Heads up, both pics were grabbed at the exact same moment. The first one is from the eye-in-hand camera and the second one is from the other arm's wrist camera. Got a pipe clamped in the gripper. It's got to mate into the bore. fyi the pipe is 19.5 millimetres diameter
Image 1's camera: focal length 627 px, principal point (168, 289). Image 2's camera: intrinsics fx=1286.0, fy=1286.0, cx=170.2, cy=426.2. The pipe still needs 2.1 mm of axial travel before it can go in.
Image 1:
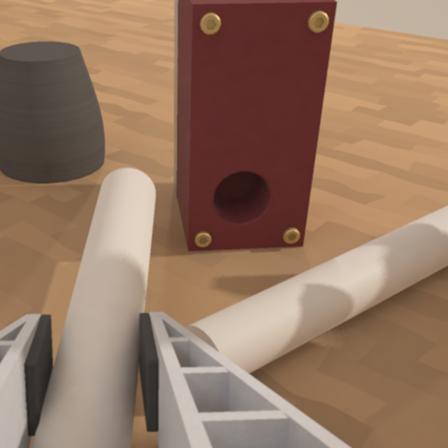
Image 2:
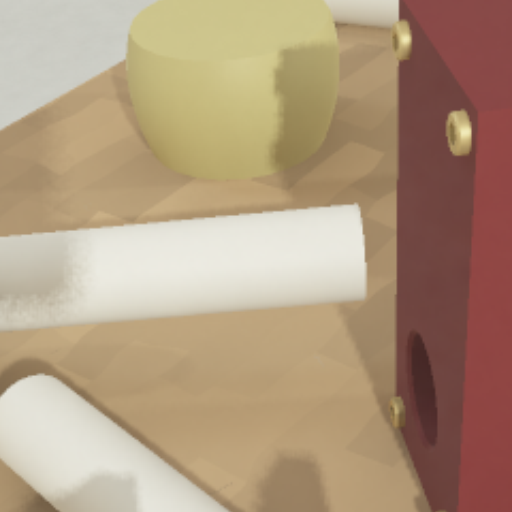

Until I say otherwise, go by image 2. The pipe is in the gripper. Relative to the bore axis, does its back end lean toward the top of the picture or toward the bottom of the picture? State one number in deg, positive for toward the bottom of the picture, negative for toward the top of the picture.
-3
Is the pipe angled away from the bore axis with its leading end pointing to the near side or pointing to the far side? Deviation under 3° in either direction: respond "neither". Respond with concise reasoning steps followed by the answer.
If it were straight, the pipe would be seen about 80° from end-on
It's seen about 85° from end-on
Its back end leans 85 - 80 = 5° to the far side, so its leading end points to the near side
Answer: near side
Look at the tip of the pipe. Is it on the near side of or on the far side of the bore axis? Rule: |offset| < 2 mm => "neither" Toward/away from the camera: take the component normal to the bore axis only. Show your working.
Image 2: leading end at (360, 252), bore at (421, 390)
Image 1: leading end at (128, 193), bore at (242, 198)
Let g be the gap along the axis, d the offset away from image 2's camera, and s the offset downward in image 2
s ≈ -27.7 mm
In image 2 it looks 8.1 mm out along the axis: 0.98 g + 0.21 d + 0.01 s = 8.1
In image 1 it looks -36.2 mm across the axis (right is positive): -0.98 d + 0.21 s = -36.2
Solving: g = 1.9 mm, d = 31.0 mm
Answer: far side
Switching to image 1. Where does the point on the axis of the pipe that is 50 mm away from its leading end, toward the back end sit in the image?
(114, 271)
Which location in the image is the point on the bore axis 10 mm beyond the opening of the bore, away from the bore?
(247, 211)
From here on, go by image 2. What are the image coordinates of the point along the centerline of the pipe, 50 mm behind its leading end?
(116, 274)
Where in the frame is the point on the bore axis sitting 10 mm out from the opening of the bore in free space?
(366, 398)
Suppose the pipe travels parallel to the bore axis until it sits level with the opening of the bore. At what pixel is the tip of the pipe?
(370, 251)
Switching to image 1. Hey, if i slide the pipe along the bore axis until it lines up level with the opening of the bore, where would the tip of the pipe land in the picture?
(128, 190)
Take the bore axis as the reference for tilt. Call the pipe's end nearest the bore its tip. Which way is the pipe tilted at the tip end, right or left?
Right
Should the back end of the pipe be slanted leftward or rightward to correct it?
It should be slanted rightward.
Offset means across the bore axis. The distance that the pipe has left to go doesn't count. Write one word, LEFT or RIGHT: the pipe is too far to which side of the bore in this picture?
LEFT
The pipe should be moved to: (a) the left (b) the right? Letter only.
b
